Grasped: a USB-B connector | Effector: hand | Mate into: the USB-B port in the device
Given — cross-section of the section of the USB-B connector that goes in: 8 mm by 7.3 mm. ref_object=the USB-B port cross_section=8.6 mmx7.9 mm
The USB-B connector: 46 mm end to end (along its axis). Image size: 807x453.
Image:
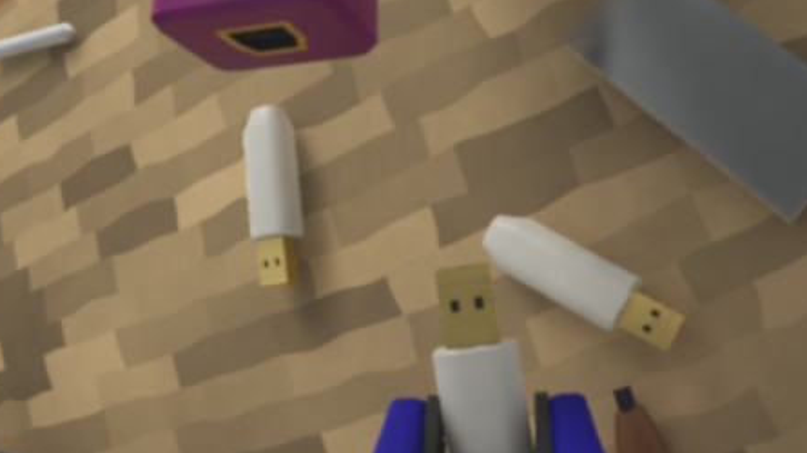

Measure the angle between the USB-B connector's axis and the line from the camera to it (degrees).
89°
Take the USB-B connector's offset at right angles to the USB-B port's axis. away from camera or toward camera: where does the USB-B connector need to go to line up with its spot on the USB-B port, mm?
toward camera, 18.5 mm
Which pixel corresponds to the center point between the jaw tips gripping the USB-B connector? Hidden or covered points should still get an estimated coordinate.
[488, 419]
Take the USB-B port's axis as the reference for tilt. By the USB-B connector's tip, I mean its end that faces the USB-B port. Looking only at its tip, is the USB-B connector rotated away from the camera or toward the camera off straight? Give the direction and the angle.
Toward the camera, 3°
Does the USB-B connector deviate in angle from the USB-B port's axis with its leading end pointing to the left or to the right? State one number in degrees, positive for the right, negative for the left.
-6
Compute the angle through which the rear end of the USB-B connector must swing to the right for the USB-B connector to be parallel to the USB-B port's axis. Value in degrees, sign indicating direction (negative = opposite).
-6
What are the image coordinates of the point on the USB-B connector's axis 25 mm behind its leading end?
[487, 428]
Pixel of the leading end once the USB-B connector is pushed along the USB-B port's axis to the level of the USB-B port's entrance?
[453, 82]
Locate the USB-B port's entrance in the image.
[266, 39]
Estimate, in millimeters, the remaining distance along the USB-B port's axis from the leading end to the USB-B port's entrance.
29.2 mm
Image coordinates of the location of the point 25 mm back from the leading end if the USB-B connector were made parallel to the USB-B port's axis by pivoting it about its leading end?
[472, 431]
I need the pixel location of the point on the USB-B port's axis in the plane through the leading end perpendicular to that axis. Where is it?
[262, 256]
